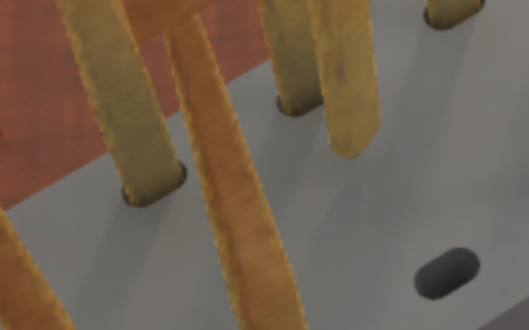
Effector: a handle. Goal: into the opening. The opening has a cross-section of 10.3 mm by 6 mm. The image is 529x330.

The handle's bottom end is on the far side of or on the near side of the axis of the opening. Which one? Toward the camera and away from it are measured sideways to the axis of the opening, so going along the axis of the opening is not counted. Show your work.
Bottom at (356, 144), opening at (446, 273)
Gap along the axis ≈ 4.7 mm
Pushed straight in, it lands at (359, 161)
Its miss has a component of 124.4 px to the far side
Scale that way ≈ 5.97 px/mm
Offset = 124.4 / 5.97 = 20.8 mm
Answer: far side
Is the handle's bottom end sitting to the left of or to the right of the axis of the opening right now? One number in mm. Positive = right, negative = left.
-10.0
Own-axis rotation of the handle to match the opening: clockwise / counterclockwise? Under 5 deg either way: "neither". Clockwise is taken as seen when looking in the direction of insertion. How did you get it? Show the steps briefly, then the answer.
Across its bottom, its midline runs from (345, 157) to (368, 131)
Matched to the opening, that would run from (341, 153) to (372, 135)
So it's rolled about 17° counterclockwise
Answer: clockwise
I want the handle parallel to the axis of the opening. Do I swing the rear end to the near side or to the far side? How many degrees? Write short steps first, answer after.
If it were straight, the handle would be seen about 32° from end-on
It's seen about 28° from end-on
Its rear end leans 32 - 28 = 4° to the near side, so its bottom points to the far side
Answer: far side, 4 deg
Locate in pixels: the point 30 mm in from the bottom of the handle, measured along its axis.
(343, 39)
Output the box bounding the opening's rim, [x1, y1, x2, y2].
[413, 247, 480, 300]
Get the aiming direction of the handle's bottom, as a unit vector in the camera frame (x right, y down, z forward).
[0.00, 0.43, 0.90]
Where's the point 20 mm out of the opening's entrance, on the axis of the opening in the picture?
(438, 204)
